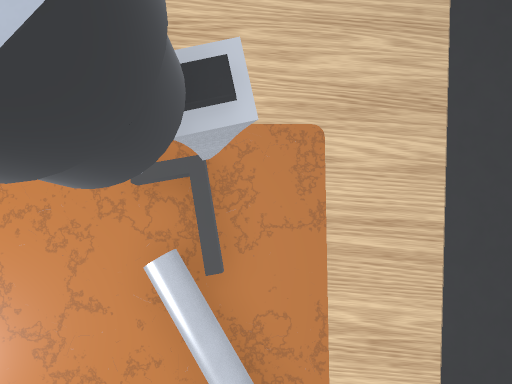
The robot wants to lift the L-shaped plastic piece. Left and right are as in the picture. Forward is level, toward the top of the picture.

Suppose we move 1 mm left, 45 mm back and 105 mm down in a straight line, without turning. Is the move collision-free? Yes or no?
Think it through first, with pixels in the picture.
Path of the gripper's tip: (172, 163) to (195, 237)
Height above the table: 136 mm to 31 mm
Nothing is in the way.
Answer: Yes
